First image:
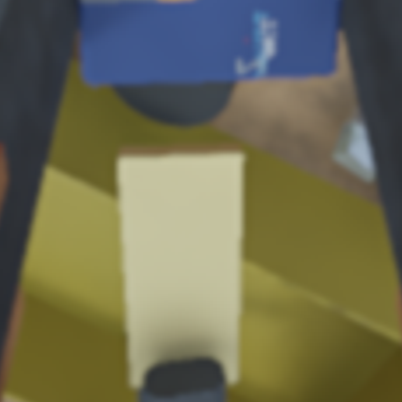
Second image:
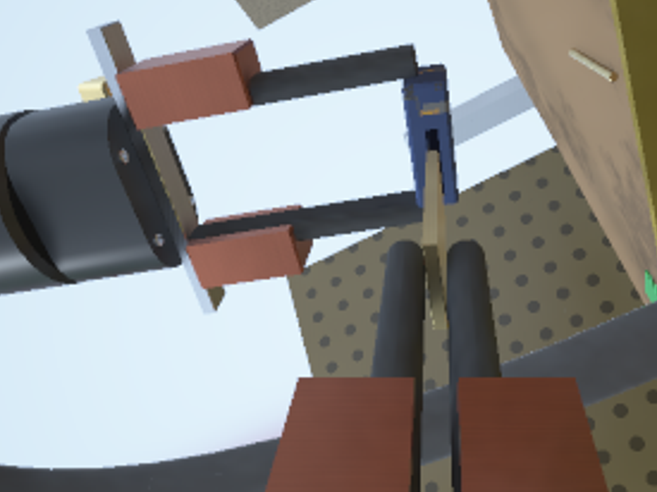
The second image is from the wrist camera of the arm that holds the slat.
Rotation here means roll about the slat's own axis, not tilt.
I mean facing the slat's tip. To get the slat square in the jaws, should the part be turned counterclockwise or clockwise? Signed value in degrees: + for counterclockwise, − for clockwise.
6
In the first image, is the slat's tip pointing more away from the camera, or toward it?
Toward
